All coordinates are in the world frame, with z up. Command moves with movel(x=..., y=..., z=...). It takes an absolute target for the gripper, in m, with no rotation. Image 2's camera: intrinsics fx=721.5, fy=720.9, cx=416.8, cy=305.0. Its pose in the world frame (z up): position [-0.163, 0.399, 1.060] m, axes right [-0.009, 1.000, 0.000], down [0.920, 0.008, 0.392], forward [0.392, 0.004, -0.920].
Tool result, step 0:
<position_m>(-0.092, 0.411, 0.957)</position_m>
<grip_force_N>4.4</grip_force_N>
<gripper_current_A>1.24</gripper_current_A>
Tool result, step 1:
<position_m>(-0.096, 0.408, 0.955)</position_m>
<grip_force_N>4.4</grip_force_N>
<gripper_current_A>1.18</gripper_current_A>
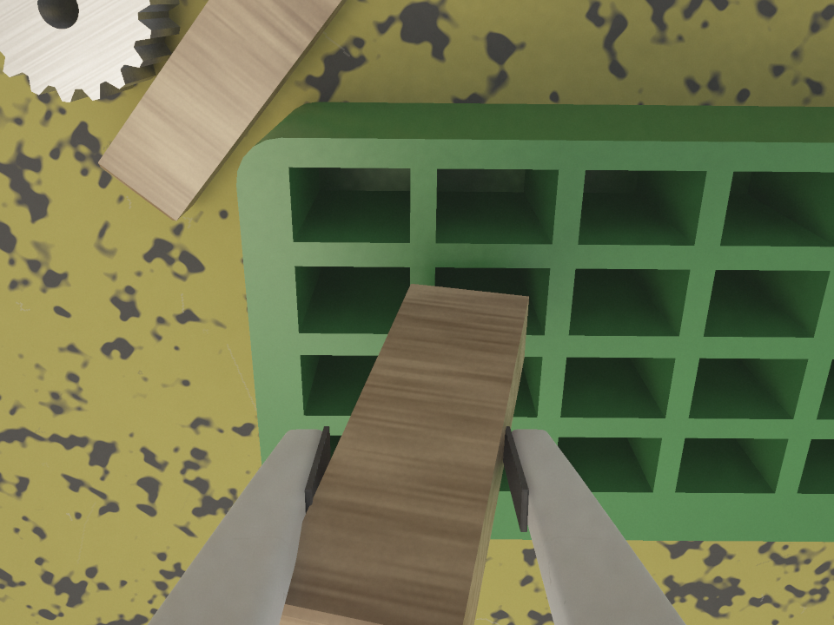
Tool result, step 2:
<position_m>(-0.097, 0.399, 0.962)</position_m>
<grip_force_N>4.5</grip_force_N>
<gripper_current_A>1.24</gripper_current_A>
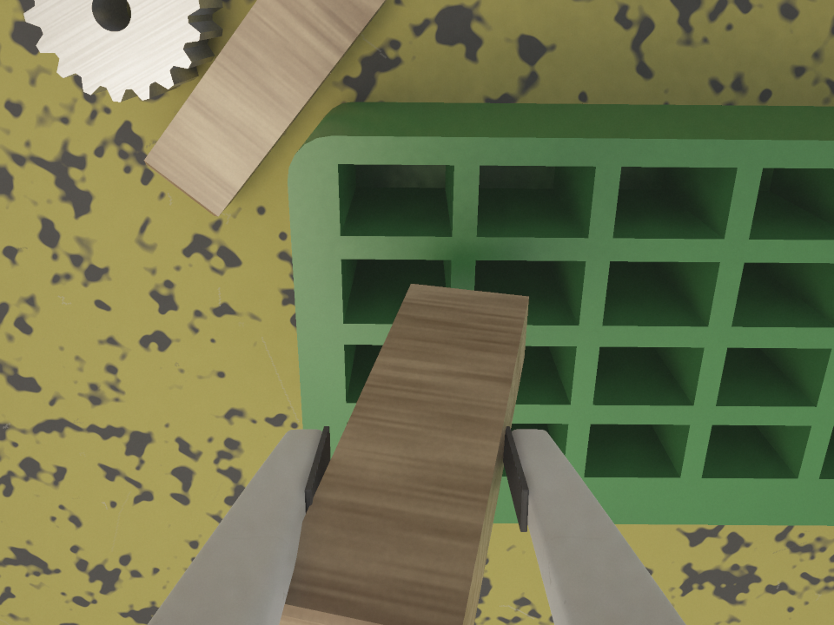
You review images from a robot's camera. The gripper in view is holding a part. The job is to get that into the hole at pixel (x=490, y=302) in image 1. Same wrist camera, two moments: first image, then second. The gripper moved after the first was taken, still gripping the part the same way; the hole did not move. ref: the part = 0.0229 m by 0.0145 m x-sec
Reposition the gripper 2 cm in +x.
movel(x=-0.077, y=0.399, z=0.962)
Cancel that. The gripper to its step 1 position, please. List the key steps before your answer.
Now at (-0.097, 0.399, 0.962)
Move by (0.001, 0.009, -0.007)
x: -0.097 + 0.001 = -0.096
y: 0.399 + 0.009 = 0.408
z: 0.962 - 0.007 = 0.955
Final answer: movel(x=-0.096, y=0.408, z=0.955)
